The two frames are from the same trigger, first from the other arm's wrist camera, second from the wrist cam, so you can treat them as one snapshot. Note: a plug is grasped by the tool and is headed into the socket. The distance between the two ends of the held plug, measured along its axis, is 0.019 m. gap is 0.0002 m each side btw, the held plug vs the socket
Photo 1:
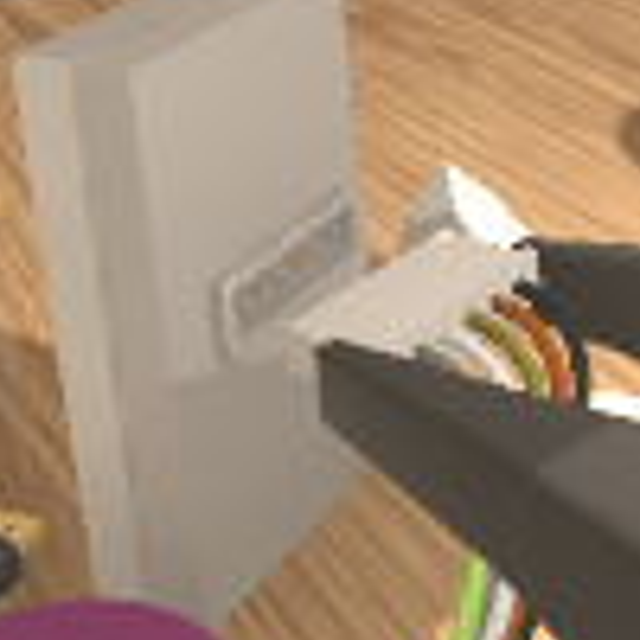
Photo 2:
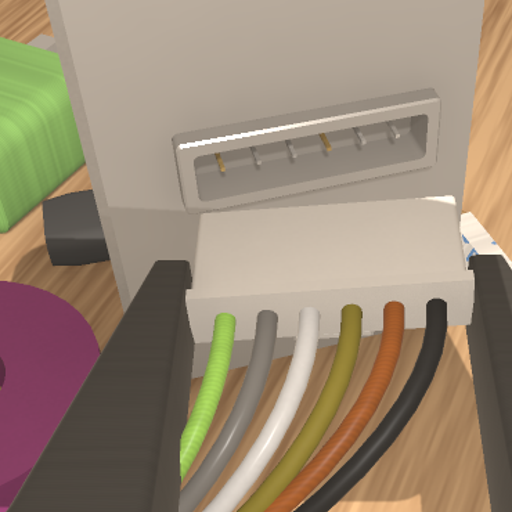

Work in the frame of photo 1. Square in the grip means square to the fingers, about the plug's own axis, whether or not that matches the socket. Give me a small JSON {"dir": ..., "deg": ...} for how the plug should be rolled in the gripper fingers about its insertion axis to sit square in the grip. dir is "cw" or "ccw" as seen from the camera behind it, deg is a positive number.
{"dir": "cw", "deg": 4.0}

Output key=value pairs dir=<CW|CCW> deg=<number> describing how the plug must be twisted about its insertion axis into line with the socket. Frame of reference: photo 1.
dir=CW deg=4.0

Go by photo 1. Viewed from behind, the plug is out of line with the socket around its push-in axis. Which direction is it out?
Counterclockwise

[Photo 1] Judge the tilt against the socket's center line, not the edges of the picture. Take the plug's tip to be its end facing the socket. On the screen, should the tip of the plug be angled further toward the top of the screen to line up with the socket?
No

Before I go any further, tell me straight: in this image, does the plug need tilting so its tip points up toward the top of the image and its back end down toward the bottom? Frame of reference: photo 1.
No

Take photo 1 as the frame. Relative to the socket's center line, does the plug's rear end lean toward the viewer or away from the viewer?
toward

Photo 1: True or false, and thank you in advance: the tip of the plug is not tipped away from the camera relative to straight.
False

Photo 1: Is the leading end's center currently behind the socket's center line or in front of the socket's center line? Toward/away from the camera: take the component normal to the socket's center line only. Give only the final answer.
in front

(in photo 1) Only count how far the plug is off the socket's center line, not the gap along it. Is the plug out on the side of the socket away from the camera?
No

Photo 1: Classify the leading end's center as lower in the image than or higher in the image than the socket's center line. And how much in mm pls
lower, 3 mm

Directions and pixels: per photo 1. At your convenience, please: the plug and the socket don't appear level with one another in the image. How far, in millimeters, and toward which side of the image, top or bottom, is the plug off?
Toward the bottom, 3 mm

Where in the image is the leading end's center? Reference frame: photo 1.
[370, 298]

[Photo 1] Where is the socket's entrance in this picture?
[298, 271]

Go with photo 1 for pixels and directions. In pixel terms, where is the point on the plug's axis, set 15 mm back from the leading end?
[439, 320]

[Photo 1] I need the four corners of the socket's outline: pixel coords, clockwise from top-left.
[233, 294], [351, 203], [356, 250], [240, 346]

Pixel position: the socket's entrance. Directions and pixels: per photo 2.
[314, 157]

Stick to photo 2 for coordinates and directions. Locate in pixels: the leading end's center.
[329, 224]

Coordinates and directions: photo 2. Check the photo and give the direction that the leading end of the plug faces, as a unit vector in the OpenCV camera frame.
[-0.03, -0.75, 0.66]

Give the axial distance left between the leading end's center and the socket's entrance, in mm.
15 mm

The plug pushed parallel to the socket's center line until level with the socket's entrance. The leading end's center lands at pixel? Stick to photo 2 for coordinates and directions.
[303, 170]

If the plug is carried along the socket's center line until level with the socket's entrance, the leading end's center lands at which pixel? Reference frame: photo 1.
[293, 287]
